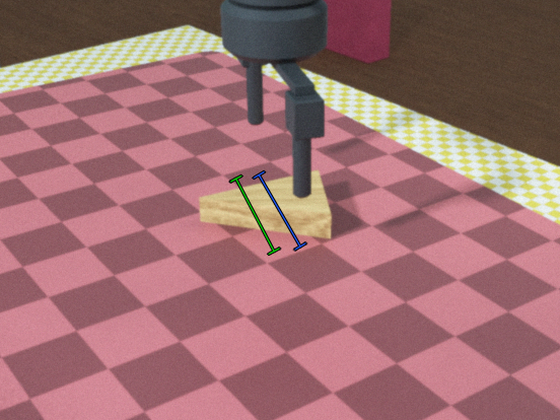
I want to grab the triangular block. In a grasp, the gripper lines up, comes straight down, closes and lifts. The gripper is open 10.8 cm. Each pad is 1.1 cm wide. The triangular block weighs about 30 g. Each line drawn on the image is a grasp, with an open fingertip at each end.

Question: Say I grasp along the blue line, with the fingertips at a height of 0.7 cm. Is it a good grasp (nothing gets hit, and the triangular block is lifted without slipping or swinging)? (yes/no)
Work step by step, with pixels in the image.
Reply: Open fingertips: (258, 174) and (300, 246)
Way in: clear.
The fingers overlap it by 1.1 cm from their tips.
Width at the pads: 4.3 cm
Once gripped, the pads press on it about 20° from head-on.
Weight: about 30 g
Center of mass: (283, 205), 0.4 cm horizontally from the middle of where it's gripped
The pads can hold that.
Answer: yes
